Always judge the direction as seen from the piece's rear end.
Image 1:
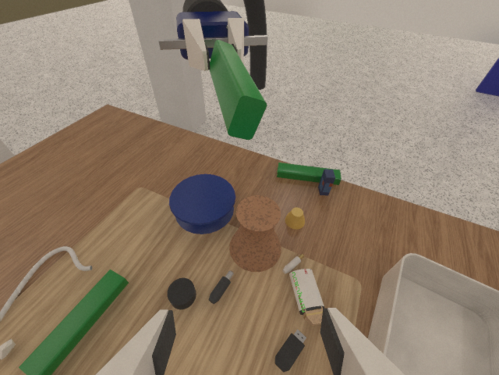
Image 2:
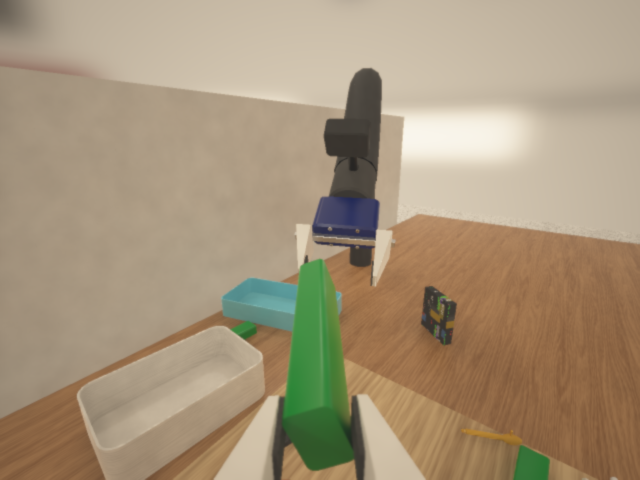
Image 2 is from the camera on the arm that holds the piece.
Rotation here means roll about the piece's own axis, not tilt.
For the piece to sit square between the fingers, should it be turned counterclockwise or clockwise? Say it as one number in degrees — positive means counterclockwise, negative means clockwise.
-20.7
